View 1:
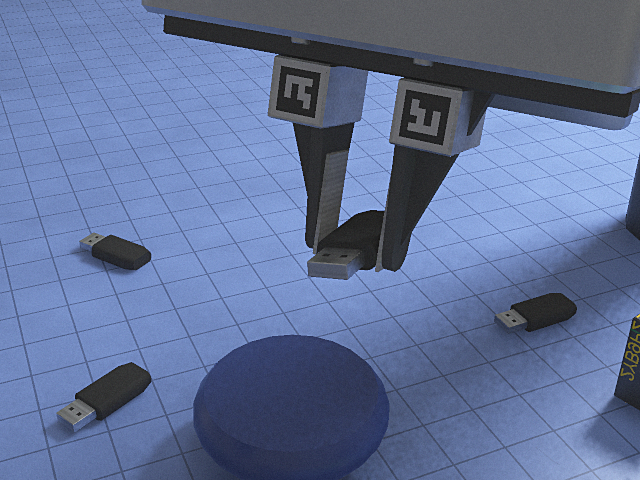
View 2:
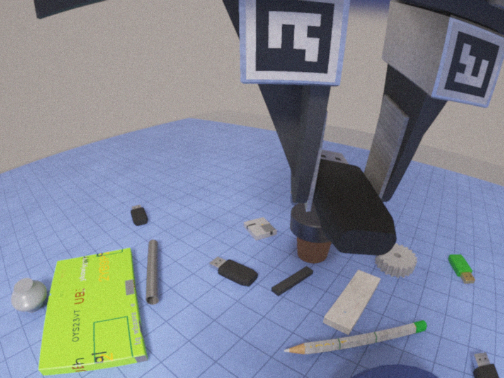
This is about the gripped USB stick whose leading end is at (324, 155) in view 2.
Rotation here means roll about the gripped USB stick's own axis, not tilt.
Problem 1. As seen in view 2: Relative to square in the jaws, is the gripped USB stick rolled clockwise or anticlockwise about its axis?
clockwise

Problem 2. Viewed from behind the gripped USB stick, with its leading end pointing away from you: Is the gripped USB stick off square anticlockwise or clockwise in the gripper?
clockwise

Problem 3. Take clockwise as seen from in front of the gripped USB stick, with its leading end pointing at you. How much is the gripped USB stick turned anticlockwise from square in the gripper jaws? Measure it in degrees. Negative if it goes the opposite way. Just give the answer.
11

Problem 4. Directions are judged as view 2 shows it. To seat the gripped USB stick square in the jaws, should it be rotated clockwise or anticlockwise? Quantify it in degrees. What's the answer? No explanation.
11 degrees anticlockwise
